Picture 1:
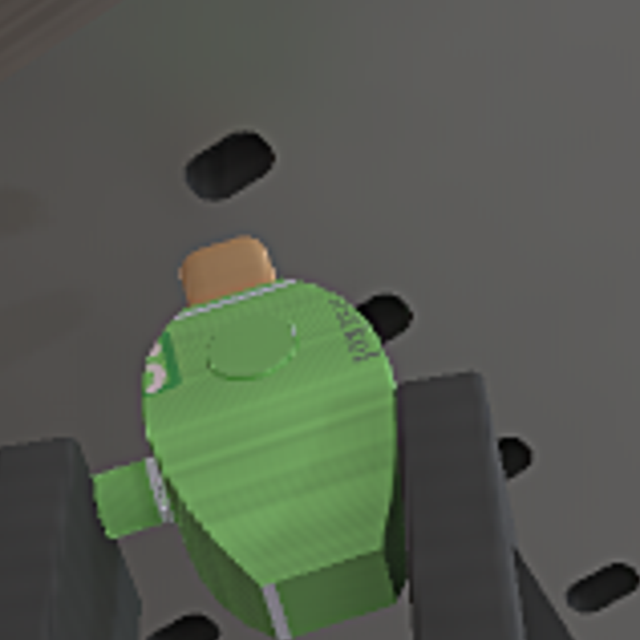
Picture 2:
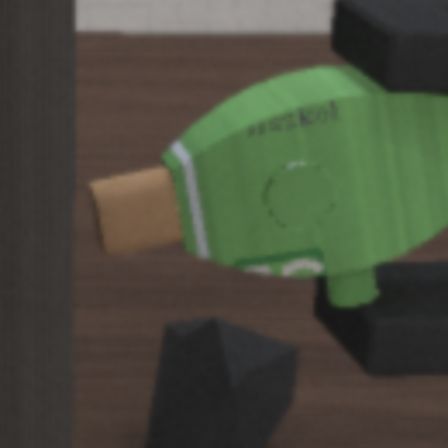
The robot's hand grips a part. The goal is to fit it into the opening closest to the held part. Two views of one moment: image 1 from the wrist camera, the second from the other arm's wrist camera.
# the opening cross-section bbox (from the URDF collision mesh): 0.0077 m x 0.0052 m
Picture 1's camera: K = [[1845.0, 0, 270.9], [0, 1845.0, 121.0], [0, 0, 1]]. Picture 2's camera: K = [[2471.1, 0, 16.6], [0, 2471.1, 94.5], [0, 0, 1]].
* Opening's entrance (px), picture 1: (229, 166)
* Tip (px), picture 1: (224, 265)
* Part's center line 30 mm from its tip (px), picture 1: (304, 515)
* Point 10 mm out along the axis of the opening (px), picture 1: (239, 238)
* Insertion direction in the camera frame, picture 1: [-0.10, -0.54, 0.84]
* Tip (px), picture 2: (97, 220)
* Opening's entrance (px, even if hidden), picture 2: (37, 221)
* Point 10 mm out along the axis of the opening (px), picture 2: (143, 209)
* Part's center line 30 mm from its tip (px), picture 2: (401, 153)
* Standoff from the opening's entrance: 6 mm
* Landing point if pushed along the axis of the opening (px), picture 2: (30, 228)
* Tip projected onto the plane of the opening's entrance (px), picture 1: (218, 218)

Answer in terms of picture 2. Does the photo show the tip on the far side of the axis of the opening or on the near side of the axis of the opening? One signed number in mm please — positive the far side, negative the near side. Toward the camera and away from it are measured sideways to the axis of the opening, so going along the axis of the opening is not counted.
5

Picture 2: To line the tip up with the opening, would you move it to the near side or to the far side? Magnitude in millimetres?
Near side, 5 mm

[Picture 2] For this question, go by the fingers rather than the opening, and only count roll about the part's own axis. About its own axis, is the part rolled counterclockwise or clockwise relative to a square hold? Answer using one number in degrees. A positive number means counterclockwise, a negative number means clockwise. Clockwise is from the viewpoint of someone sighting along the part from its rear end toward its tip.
0

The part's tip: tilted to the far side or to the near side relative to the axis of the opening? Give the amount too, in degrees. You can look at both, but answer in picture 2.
Far side, 3 degrees

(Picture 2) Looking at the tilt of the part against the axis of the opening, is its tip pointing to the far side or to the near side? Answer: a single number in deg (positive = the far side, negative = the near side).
3

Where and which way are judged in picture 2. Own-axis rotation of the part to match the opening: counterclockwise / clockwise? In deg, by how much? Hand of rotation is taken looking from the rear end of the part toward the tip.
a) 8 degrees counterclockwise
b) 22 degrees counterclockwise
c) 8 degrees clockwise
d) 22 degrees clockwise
b

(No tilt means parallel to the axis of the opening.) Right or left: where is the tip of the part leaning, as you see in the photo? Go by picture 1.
left
